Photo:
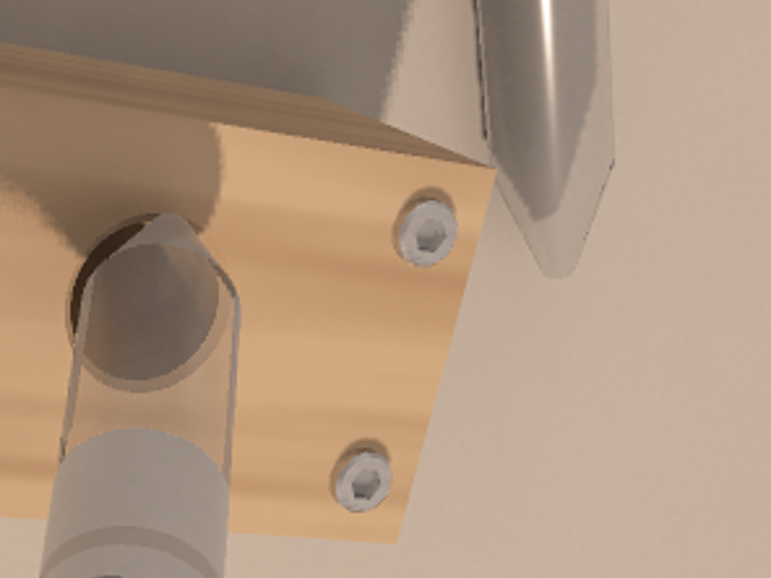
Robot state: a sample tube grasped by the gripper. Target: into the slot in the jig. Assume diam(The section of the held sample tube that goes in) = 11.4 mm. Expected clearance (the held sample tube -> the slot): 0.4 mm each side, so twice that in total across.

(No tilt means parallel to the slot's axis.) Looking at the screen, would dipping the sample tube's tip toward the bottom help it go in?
Yes

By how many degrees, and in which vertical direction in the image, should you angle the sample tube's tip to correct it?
19° down

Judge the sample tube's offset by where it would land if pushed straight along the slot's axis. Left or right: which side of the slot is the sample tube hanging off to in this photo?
right

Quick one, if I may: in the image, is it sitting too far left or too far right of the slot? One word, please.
right

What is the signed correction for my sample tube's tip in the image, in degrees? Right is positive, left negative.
-26°

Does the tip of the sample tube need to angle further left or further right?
Further left

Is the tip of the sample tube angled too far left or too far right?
Too far right

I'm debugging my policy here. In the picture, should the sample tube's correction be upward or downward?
Downward
